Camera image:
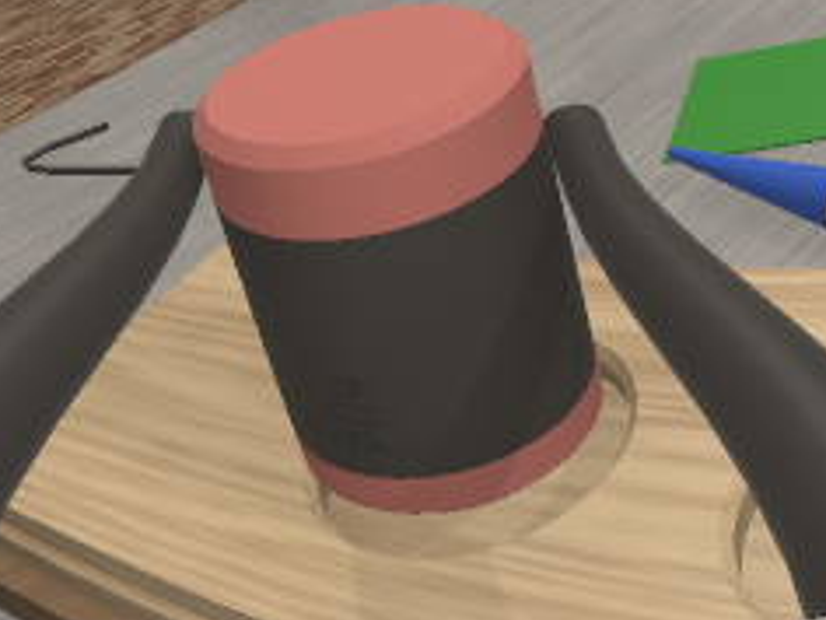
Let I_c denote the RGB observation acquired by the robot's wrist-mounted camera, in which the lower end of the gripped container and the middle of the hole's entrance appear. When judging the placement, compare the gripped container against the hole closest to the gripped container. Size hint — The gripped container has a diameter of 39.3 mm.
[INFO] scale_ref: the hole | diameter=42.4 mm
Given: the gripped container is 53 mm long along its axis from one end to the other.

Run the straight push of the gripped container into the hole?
Not yet. Tilt the gripped container's tail end 6° left, pivoting on its lower end. Then guide it straight in.
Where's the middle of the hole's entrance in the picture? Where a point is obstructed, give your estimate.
[467, 435]
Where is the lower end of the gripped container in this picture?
[454, 422]
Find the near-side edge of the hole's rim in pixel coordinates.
[512, 532]
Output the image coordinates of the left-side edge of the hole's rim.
[315, 493]
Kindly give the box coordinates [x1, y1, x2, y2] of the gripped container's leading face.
[321, 342, 589, 513]
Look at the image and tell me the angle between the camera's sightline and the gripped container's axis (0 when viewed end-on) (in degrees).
51°
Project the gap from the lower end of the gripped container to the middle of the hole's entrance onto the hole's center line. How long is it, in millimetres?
2.7 mm
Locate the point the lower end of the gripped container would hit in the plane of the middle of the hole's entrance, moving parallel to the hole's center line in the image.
[460, 436]
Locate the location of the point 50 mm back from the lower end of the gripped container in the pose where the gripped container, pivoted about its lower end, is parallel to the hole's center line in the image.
[318, 107]
